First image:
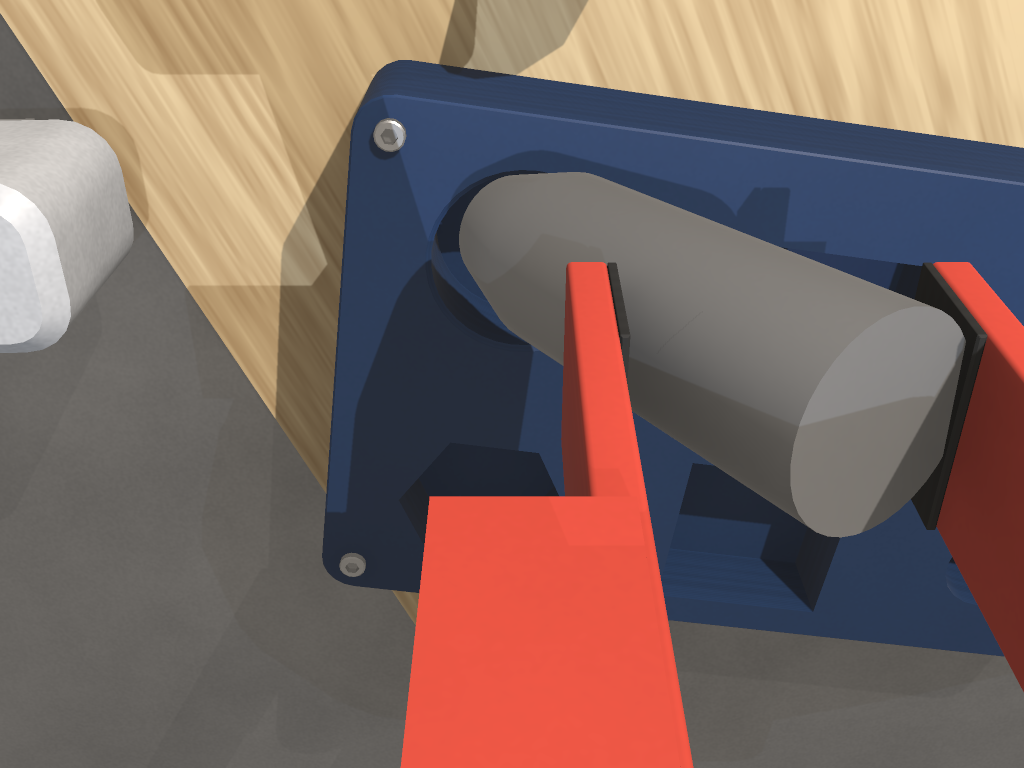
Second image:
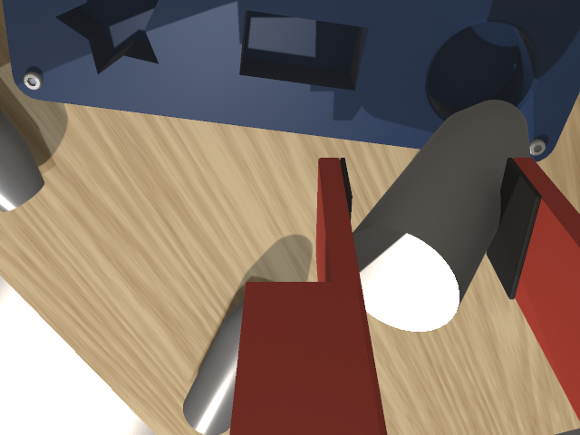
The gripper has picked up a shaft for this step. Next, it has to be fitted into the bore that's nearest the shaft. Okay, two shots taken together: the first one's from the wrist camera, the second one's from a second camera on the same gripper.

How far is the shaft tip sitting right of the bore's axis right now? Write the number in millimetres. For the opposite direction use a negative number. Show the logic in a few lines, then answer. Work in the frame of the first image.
Tip at (509, 231), bore at (523, 265)
Gap along the axis ≈ 10.6 mm
Pushed straight in, it lands at (509, 204)
Its miss has a component of 13.9 px left
Scale that way ≈ 6.84 px/mm
Offset = 13.9 / 6.84 = 2.0 mm
=> -2.0
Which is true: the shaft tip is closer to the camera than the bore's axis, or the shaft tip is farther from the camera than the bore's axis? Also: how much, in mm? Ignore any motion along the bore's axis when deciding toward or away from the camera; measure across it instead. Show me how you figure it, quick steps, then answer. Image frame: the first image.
The first image: tip at (509, 231), bore at (523, 265)
The second image: tip at (495, 128), bore at (482, 77)
Let g be the gap along the axis, d the offset away from the first image's camera, and s the offset to the right in the first image
s ≈ -2.0 mm
In the first image it looks -4.6 mm out along the axis: 0.4 g + 0.92 d + 0.01 s = -4.6
In the second image it looks 12.2 mm out along the axis: 0.45 g - 0.65 d - 0.62 s = 12.2
Solving: g = 10.5 mm, d = -9.6 mm
=> closer, 9.6 mm
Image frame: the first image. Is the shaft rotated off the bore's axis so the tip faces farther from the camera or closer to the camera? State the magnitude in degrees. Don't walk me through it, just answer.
farther, 3°
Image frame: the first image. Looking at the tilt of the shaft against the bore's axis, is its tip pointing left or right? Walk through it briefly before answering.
Tip at (509, 231)
50 mm back along its center line: (769, 366)
If it were straight, that would be at (507, 429)
The difference has a component of 268.1 px right
At about 10.35 px/mm, that's 268.1 / 10.35 = 25.9 mm
Its back end leans asin(25.9 / 50) = 31° that way, so its tip points left
=> left
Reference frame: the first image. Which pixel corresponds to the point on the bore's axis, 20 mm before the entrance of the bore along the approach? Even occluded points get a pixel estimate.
(525, 325)
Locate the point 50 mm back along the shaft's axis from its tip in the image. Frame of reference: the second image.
(425, 236)
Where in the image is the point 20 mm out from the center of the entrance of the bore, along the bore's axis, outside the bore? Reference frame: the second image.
(507, 108)
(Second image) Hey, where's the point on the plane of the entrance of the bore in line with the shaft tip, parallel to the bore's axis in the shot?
(483, 111)
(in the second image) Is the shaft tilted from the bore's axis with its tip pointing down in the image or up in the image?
up
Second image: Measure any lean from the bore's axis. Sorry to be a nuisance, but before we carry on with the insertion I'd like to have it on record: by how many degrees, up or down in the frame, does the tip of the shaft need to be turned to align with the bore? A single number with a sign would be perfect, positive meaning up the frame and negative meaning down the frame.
-3°
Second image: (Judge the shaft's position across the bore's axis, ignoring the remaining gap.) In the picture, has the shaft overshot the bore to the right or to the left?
It has overshot to the right.
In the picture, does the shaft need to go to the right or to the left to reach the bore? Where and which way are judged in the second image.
It needs to go to the left.
